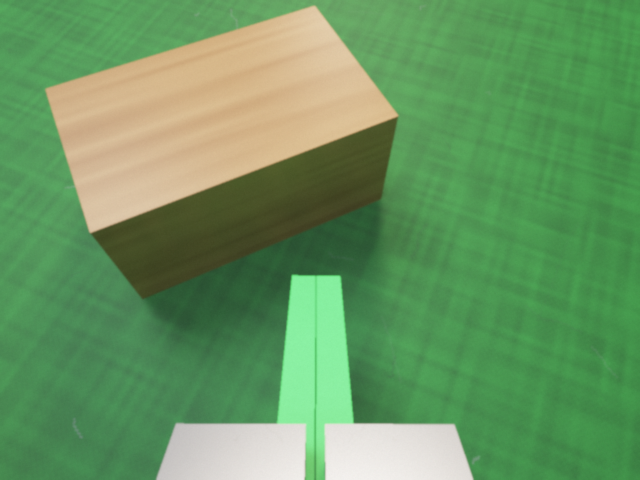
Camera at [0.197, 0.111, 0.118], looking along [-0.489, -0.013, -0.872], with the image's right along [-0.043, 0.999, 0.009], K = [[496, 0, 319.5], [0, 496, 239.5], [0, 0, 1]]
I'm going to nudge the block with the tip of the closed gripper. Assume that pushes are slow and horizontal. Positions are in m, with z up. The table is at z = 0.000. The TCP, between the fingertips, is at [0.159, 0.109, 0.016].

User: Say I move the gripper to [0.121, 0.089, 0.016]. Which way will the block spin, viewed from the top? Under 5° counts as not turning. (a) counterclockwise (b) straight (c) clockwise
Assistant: b

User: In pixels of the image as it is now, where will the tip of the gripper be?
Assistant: [243, 171]

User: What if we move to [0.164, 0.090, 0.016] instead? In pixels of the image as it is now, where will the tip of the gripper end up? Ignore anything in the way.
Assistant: [225, 337]

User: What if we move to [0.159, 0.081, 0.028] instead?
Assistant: [170, 288]

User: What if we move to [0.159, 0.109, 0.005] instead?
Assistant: [315, 333]

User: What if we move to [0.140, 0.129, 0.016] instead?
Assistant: [405, 243]
